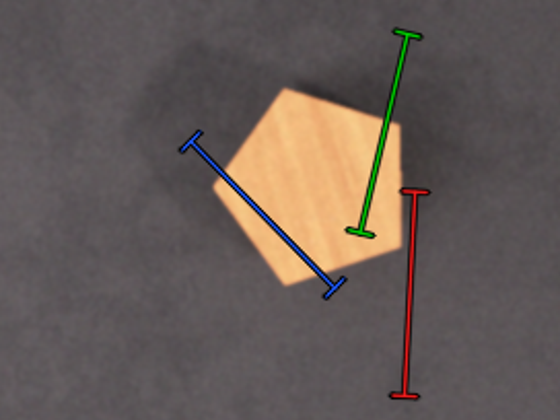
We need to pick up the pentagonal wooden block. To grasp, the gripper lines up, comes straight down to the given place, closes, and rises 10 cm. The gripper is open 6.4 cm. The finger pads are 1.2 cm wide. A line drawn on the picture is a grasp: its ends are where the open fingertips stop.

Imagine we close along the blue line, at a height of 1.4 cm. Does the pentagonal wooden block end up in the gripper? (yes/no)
yes
